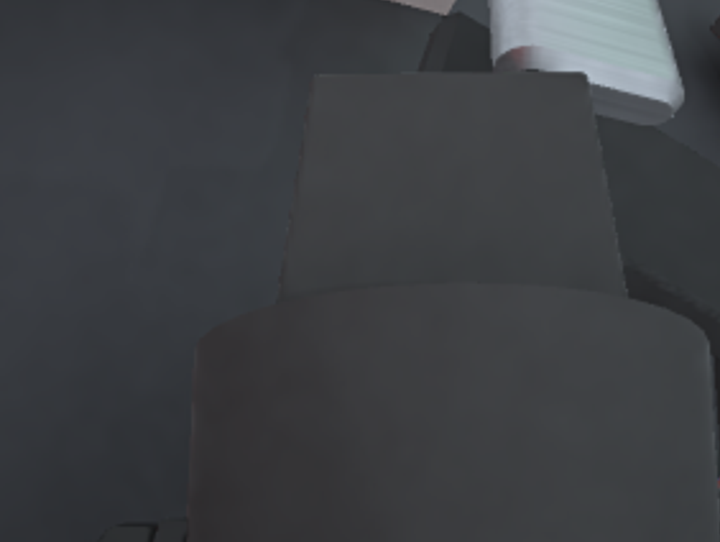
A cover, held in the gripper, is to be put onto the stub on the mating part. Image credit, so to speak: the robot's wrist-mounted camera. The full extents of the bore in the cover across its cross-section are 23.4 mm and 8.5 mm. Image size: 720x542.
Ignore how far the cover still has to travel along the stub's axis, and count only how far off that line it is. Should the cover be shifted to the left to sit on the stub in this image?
No
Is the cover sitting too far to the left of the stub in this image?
Yes
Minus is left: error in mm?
-15 mm
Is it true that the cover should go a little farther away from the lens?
Yes
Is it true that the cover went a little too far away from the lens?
No
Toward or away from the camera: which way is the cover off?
Toward the camera
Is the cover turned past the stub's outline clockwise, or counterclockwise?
counterclockwise
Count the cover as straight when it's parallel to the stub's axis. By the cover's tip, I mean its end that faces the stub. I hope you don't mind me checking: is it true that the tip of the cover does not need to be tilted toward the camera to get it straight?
Yes
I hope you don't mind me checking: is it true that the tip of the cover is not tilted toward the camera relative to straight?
No
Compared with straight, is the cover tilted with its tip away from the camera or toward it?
It's tilted with its tip toward the camera.
